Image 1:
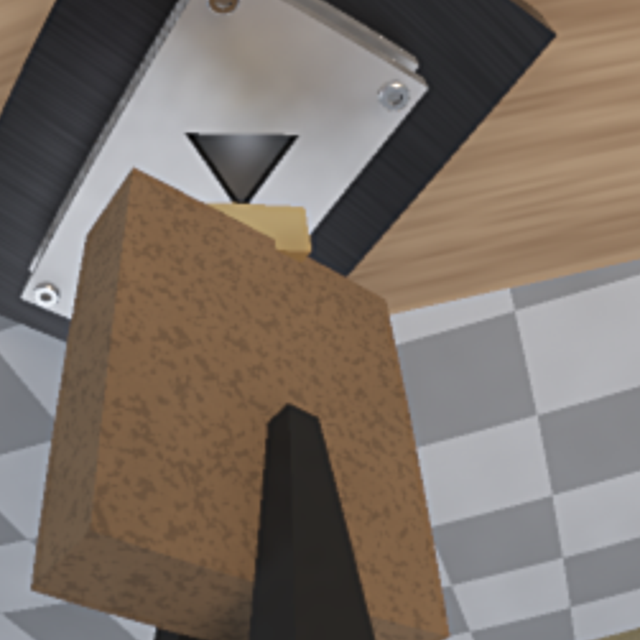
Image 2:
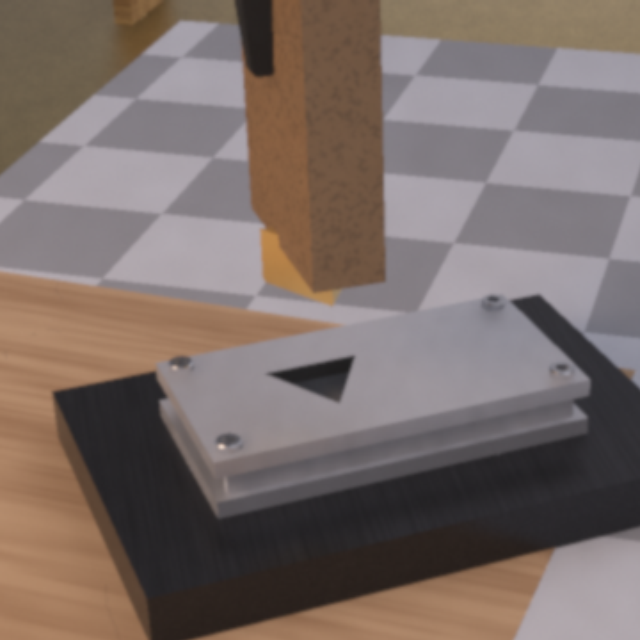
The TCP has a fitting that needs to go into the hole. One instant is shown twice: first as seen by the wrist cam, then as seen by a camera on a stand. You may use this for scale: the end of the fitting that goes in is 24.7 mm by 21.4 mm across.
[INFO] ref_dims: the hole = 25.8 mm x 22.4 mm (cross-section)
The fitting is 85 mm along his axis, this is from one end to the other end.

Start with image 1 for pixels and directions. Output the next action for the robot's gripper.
Twist the fitting 3° counterclockwise, as seen from its tail end. Then slide it straight in.
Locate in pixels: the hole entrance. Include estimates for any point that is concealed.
x=241, y=162
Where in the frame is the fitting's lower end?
x=240, y=230
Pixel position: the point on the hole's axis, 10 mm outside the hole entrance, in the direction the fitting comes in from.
x=241, y=185
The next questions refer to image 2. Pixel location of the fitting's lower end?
x=316, y=285
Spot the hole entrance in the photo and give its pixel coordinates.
x=320, y=377
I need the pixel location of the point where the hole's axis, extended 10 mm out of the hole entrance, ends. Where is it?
x=318, y=343
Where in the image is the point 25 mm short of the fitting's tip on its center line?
x=313, y=193
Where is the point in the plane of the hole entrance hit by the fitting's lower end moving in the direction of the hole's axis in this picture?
x=320, y=377
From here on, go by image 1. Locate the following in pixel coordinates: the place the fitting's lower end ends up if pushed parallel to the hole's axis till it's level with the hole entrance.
x=241, y=162
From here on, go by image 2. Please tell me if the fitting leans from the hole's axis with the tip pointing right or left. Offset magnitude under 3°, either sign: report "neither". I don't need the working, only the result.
neither
